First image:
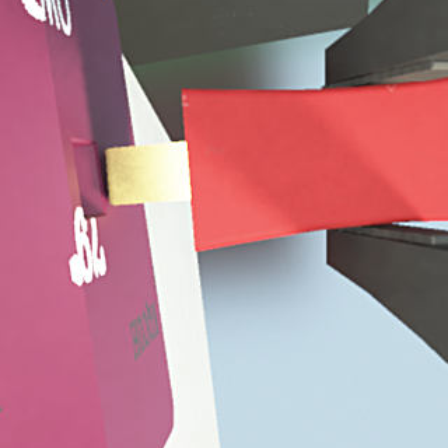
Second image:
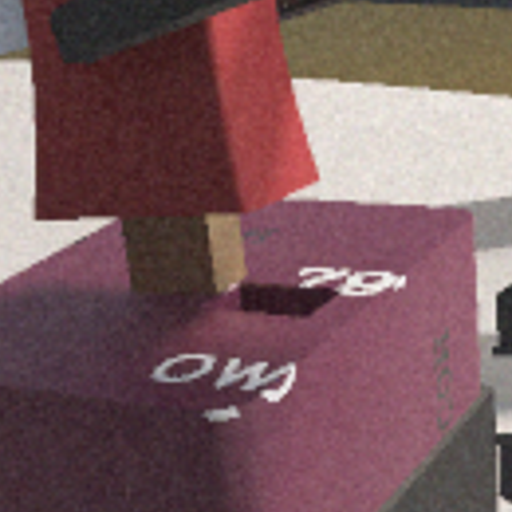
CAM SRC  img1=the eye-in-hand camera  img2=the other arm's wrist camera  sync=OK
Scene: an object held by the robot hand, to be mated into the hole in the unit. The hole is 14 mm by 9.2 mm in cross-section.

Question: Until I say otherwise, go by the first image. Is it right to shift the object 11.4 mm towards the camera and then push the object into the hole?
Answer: Not yet. Swing the object's back end 4 deg up in the image and 4 deg towards the camera, pivoting on its leading end. Then make that move, and slide it straight in.
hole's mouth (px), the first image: [90, 178]
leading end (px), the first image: [113, 177]
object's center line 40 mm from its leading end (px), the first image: [410, 152]
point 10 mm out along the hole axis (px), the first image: [167, 166]
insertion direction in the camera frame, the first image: [-0.97, 0.15, 0.19]
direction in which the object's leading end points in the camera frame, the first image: [-0.99, 0.08, 0.12]
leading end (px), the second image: [189, 286]
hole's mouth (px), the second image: [271, 298]
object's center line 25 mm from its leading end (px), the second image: [161, 87]
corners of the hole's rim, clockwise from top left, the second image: [202, 307], [238, 282], [339, 290], [306, 316]
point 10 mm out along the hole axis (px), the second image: [263, 219]
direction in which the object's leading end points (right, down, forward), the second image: [0.14, 0.94, 0.32]
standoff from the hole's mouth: 0.8 mm
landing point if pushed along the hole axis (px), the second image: [190, 292]
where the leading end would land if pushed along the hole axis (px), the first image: [107, 177]
